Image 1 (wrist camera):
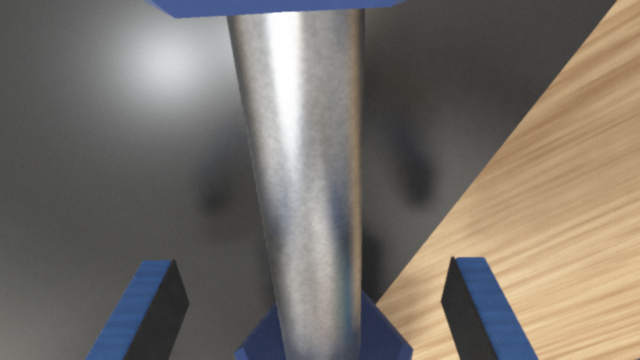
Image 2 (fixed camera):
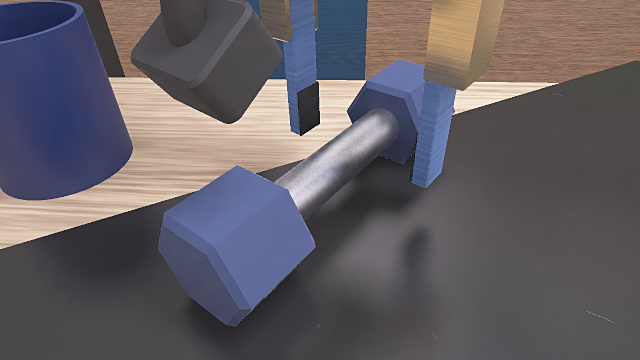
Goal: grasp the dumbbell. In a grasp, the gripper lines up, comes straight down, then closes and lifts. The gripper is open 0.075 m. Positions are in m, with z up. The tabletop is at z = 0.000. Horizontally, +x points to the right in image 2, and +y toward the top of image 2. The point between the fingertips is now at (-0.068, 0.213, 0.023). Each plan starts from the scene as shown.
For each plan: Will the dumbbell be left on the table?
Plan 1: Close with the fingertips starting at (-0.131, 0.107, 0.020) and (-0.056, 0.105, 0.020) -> Yes.
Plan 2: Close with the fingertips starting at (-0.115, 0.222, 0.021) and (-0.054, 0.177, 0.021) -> No.
